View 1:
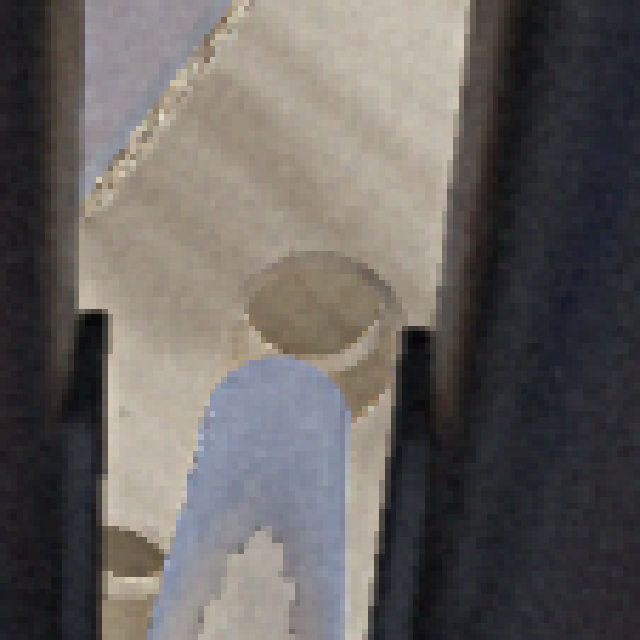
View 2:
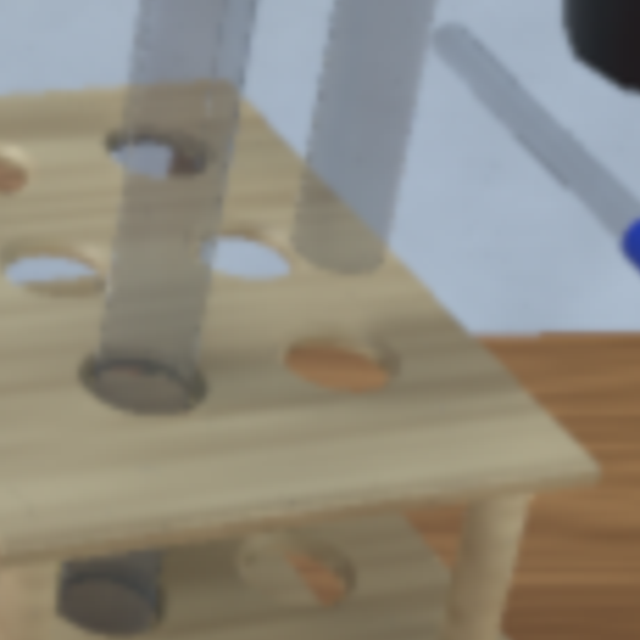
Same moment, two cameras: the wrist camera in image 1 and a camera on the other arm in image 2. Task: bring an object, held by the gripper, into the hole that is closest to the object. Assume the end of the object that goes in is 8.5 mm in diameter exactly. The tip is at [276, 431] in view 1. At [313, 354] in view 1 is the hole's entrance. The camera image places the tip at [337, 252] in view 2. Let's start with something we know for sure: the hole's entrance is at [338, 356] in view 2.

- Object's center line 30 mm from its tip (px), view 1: [256, 579]
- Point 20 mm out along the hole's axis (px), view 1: [314, 427]
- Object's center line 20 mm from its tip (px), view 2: [376, 47]
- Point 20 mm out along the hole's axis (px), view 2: [378, 158]
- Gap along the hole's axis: 8.7 mm
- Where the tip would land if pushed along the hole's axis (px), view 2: [321, 336]
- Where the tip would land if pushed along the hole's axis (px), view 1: [277, 399]

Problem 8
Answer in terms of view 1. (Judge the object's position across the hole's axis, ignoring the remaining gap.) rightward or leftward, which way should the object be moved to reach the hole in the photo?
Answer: rightward

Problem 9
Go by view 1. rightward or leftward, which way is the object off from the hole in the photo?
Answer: leftward

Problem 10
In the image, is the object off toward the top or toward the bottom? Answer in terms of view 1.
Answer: Bottom

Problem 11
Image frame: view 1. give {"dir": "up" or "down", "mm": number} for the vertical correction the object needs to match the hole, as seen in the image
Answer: {"dir": "up", "mm": 2.6}

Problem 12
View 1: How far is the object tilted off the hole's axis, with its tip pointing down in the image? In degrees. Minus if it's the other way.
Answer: -1
